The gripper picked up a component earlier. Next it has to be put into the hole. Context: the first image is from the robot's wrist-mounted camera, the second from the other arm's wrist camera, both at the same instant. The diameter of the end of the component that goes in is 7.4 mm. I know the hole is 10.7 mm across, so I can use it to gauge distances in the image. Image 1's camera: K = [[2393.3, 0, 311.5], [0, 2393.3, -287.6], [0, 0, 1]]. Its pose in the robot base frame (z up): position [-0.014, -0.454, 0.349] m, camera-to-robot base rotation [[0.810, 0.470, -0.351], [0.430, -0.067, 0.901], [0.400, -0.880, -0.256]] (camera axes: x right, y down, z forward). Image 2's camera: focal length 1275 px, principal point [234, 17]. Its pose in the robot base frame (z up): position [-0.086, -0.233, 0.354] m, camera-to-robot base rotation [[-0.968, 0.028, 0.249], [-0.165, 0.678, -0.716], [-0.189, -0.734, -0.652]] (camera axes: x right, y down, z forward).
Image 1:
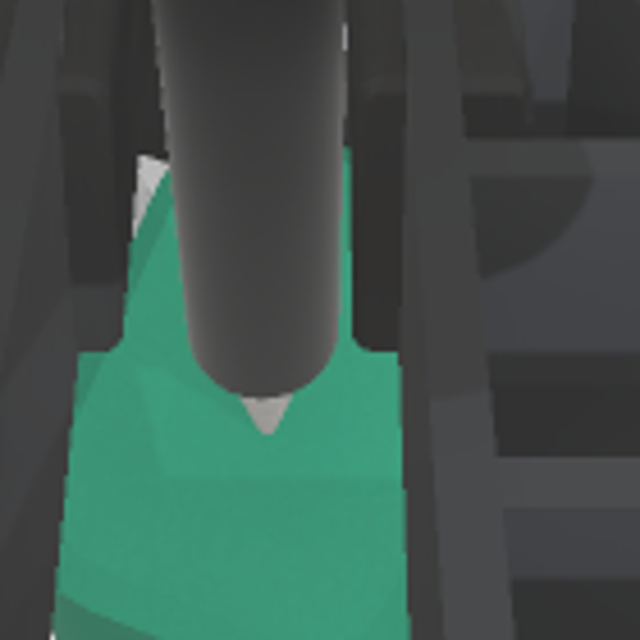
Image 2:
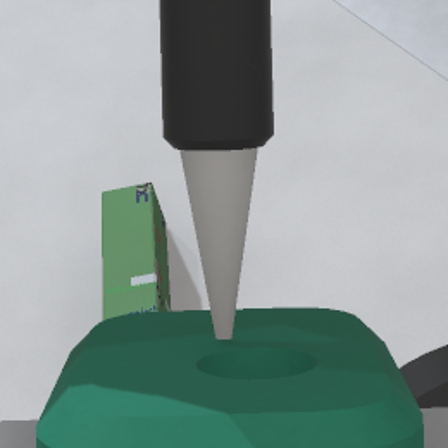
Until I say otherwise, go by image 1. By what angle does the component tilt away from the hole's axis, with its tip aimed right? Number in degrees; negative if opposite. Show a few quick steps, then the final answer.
Tip at [267, 424]
50 mm back along its center line: [254, 114]
If it were straight, that would be at [254, 114]
The difference has a component of 0.0 px left
At about 17.23 px/mm, that's 0.0 / 17.23 = 0.0 mm
Its tail end leans asin(0.0 / 50) = 0° that way
=> 0

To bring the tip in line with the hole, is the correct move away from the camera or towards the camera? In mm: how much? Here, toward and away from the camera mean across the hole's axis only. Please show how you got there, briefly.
Image 1: tip at [267, 424], hole at [269, 322]
Image 2: tip at [223, 337], hole at [257, 362]
Let g be the gap along the axis, d the offset away from image 1's camera, and s the offset to the right in image 1
s ≈ -0.4 mm
In image 1 it looks -7.4 mm out along the axis: 0.38 g + 0.92 d = -7.4
In image 2 it looks 2.3 mm out along the axis: 0.97 g - 0.23 d - 0.11 s = 2.3
Solving: g = 0.4 mm, d = -8.2 mm
=> 8.2 mm away

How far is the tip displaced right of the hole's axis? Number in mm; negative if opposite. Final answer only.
-0.4

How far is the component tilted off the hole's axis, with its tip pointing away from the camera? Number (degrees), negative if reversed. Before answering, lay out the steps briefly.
Tip at [267, 424]
50 mm back along its center line: [254, 114]
If it were straight, that would be at [254, 114]
The difference has a component of 0.0 px towards the camera
At about 15.52 px/mm, that's 0.0 / 15.52 = 0.0 mm
Its tail end leans asin(0.0 / 50) = 0° that way
=> 0
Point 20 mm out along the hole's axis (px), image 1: [265, 209]
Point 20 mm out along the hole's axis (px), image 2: [250, 133]
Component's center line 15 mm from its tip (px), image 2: [219, 177]
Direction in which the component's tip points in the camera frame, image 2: [0.03, 1.00, -0.01]
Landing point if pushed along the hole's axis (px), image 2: [223, 342]
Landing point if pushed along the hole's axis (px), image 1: [267, 426]
